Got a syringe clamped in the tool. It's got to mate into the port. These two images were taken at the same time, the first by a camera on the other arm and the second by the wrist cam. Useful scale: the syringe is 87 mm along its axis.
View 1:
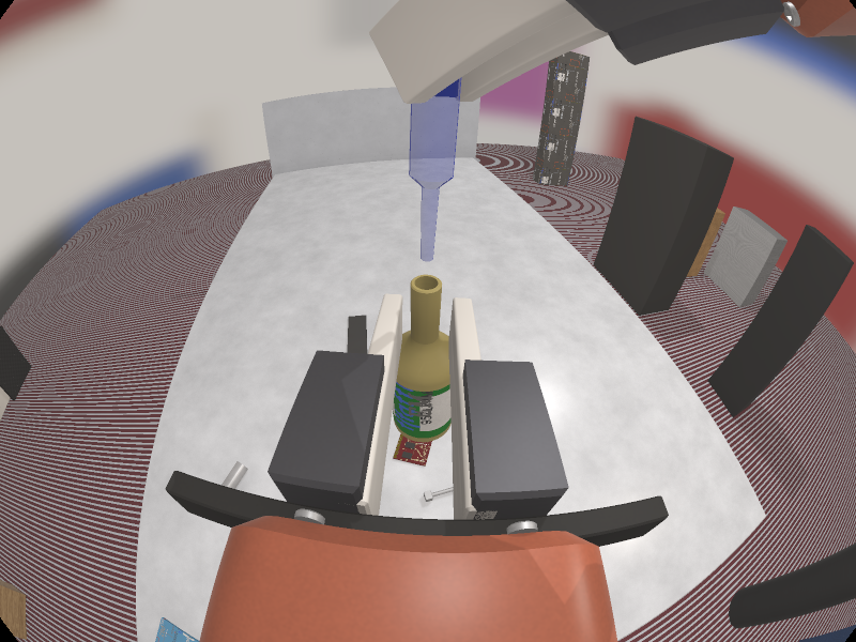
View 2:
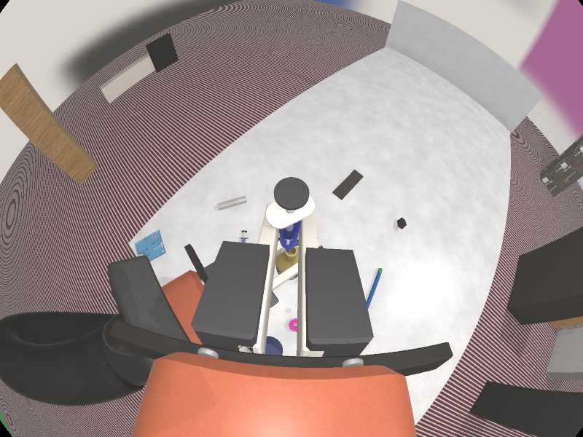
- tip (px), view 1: (426, 258)
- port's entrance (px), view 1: (426, 282)
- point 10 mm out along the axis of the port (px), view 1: (427, 254)
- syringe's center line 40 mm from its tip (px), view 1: (434, 109)
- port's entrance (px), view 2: (291, 250)
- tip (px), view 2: (287, 249)
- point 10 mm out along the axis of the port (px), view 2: (291, 247)
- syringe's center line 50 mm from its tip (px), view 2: (289, 226)
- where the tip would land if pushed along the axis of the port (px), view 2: (287, 253)
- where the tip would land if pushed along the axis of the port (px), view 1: (426, 289)
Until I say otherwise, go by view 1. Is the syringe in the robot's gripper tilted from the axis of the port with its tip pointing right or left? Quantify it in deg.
left, 1°
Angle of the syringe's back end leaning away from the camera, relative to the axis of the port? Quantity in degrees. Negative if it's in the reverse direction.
-1
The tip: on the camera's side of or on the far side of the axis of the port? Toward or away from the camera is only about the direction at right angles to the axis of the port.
camera's side
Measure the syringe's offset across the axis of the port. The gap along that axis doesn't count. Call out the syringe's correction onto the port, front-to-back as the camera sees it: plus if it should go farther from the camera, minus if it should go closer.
+3.6 mm
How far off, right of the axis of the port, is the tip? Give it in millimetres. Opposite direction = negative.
0.0
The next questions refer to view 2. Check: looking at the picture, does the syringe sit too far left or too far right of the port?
Too far left
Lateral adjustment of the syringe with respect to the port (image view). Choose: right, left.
Right
